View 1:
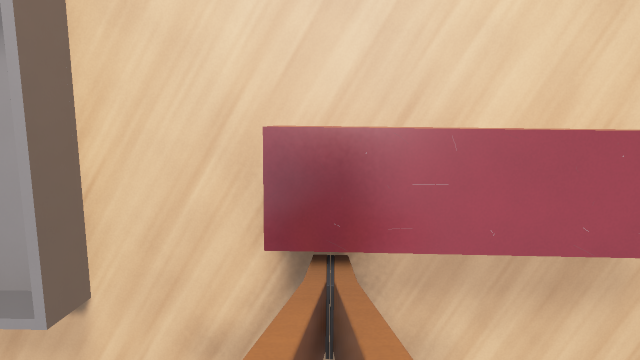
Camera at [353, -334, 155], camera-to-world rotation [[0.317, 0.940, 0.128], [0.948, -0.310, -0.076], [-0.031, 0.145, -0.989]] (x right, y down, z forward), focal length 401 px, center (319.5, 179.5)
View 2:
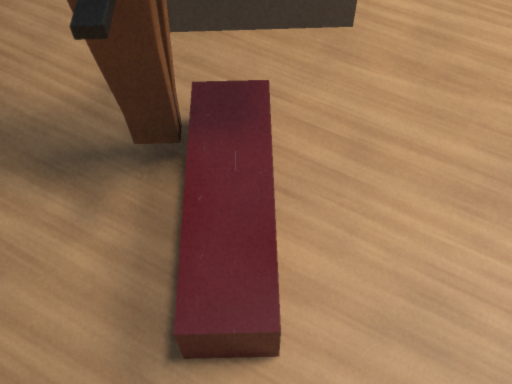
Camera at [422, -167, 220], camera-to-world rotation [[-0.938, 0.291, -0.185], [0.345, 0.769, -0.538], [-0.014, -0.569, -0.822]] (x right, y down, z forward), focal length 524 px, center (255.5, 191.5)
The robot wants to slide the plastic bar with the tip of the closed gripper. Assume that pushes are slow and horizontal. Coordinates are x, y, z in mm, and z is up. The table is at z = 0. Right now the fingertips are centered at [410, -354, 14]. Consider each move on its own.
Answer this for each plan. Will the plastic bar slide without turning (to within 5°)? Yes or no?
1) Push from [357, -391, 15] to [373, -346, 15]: Yes
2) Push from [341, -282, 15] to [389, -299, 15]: Yes
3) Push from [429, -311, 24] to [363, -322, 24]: No
